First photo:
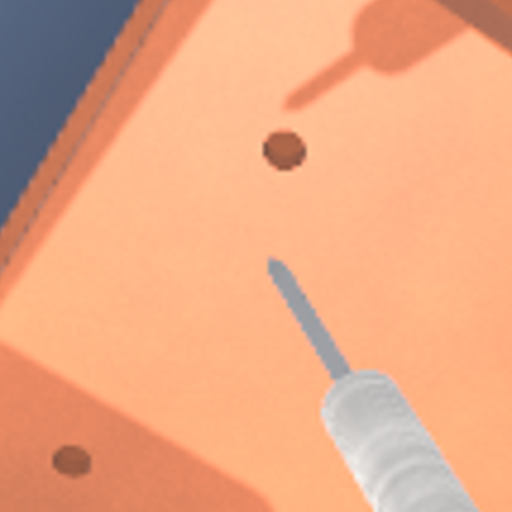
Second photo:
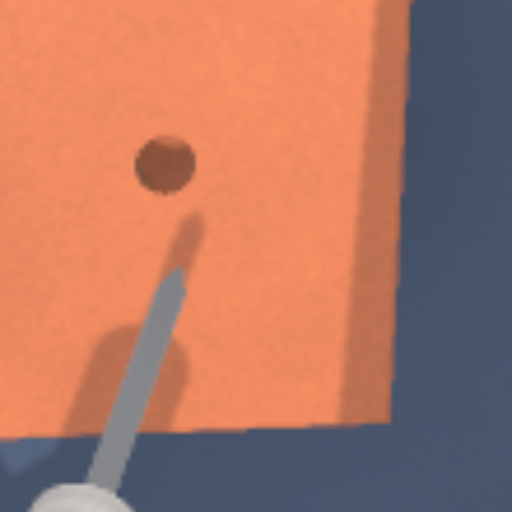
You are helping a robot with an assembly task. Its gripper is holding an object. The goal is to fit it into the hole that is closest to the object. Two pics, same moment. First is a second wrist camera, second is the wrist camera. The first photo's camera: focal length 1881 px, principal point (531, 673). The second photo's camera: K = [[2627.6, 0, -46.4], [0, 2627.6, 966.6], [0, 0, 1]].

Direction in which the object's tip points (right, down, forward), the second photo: [0.26, -0.73, 0.64]
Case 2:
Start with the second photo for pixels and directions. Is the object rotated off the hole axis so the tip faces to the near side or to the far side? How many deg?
Near side, 9°
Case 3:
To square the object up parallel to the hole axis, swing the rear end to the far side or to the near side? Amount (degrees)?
Near side, 9°
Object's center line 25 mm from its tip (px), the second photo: (109, 462)
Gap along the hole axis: 25.5 mm
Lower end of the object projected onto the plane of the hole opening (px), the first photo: (276, 160)
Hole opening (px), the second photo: (165, 164)
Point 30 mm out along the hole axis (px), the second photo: (181, 311)
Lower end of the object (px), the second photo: (180, 267)
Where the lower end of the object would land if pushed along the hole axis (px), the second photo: (166, 146)
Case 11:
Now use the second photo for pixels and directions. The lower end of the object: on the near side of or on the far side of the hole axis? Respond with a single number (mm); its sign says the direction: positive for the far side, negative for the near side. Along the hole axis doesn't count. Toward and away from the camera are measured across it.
-1.6
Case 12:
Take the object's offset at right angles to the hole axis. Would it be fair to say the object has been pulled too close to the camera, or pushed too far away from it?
pulled
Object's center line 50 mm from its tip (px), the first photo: (418, 498)
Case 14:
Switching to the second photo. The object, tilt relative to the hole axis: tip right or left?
Right
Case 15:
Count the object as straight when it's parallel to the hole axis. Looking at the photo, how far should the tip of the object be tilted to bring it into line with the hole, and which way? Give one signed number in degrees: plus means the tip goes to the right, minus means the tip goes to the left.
-15°
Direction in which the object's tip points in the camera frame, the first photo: [-0.37, -0.60, 0.71]
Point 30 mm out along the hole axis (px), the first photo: (278, 266)
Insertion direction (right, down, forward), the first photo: [-0.08, -0.64, 0.77]
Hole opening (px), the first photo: (284, 150)
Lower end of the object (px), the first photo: (270, 257)
